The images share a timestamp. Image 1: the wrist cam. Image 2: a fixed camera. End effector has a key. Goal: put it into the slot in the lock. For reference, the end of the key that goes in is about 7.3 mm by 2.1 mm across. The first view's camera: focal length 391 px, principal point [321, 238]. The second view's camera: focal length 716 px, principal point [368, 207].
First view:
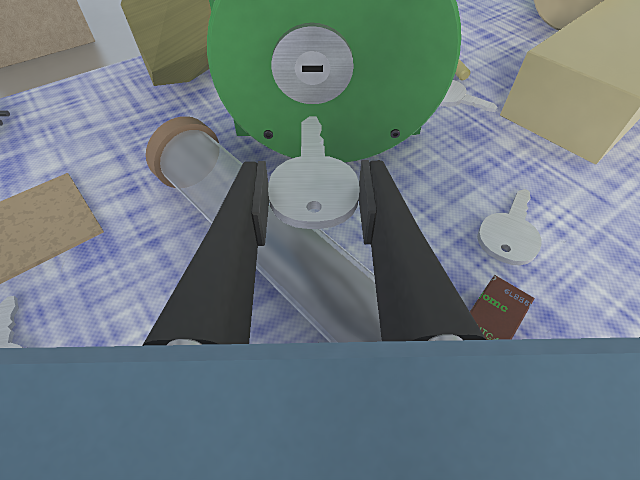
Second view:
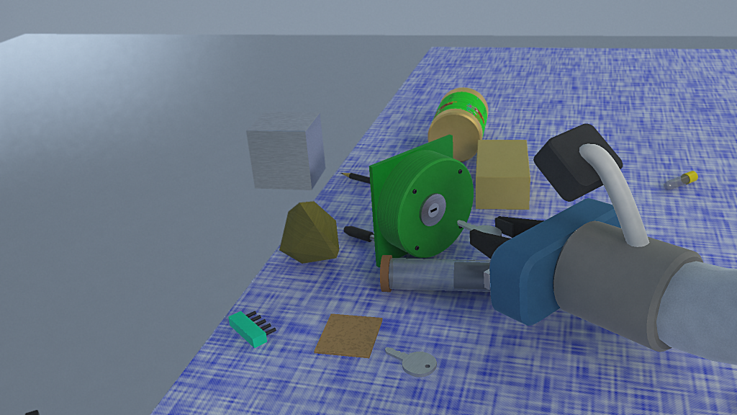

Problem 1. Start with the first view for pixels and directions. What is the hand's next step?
It's lined up and straight, so push it straight in.
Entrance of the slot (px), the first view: [312, 68]
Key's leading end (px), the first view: [313, 119]
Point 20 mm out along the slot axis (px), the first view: [312, 100]
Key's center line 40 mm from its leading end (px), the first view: [314, 212]
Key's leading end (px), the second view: [458, 221]
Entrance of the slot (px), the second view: [433, 210]
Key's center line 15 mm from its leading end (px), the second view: [470, 227]
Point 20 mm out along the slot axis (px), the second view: [449, 217]
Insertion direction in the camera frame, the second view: [-0.63, -0.32, 0.71]
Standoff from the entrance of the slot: 30.4 mm
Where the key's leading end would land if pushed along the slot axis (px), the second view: [433, 210]
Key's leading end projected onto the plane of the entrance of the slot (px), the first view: [312, 68]
